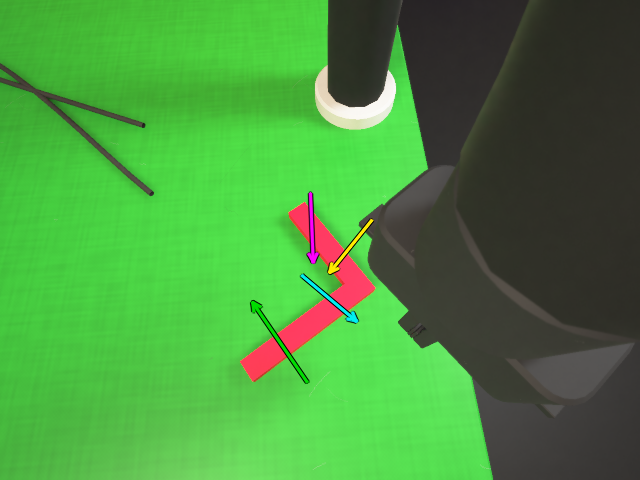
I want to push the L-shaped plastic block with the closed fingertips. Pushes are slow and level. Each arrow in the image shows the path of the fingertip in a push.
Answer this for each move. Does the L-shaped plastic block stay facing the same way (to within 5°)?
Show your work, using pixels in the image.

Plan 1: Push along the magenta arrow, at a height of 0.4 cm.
Center of mass: (316, 290)
Path: (310, 193) to (313, 261)
Looking along the push, its line passes 0.2 cm right of the center of mass.
The fingertip meets that side 56° from head-on, so it slides along it, and the force ends up right of the center of mass.
That turns it counterclockwise.
Answer: No.
